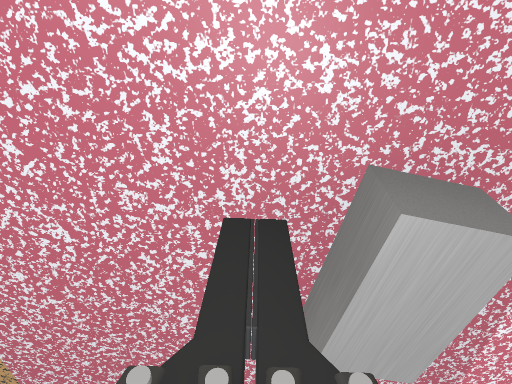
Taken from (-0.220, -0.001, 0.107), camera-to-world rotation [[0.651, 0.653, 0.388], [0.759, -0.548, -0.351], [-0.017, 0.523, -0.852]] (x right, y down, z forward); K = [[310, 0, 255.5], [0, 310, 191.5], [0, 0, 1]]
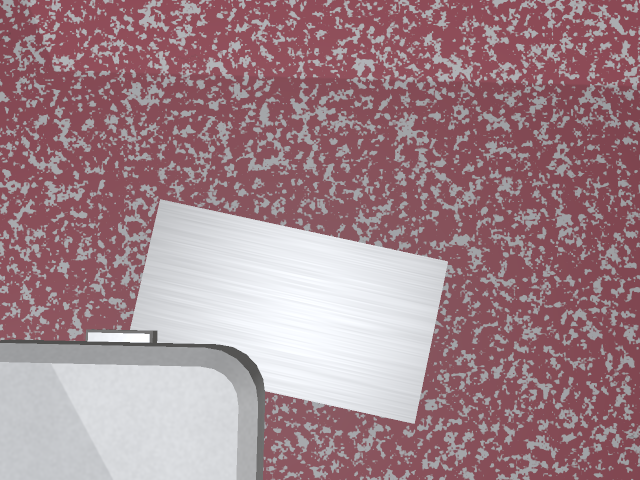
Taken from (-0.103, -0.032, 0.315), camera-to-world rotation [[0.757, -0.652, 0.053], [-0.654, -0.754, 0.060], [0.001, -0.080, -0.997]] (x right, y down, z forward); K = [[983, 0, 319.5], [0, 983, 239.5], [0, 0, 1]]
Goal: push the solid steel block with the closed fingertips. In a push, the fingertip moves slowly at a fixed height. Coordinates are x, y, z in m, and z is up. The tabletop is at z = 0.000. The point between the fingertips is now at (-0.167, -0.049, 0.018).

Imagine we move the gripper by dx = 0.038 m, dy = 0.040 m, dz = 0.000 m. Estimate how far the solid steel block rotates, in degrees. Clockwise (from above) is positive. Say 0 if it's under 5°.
30
